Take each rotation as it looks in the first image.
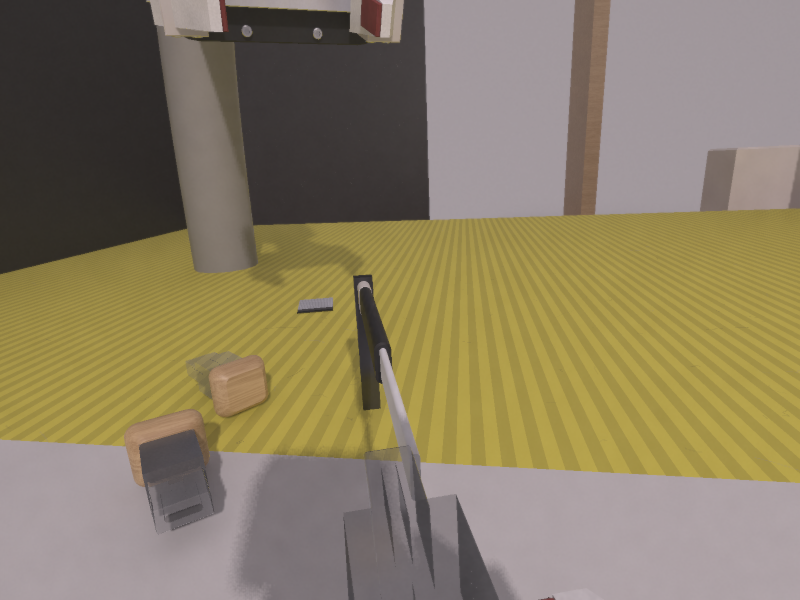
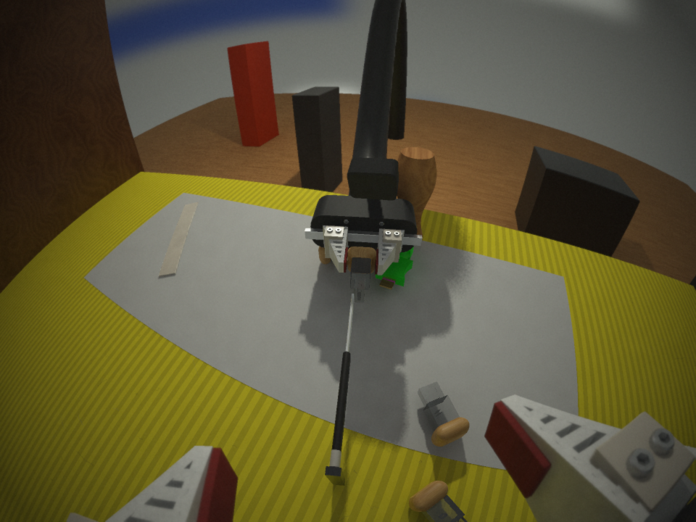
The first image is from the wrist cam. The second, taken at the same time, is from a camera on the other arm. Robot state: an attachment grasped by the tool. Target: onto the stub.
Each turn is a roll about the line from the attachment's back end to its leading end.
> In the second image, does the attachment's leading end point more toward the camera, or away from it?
toward
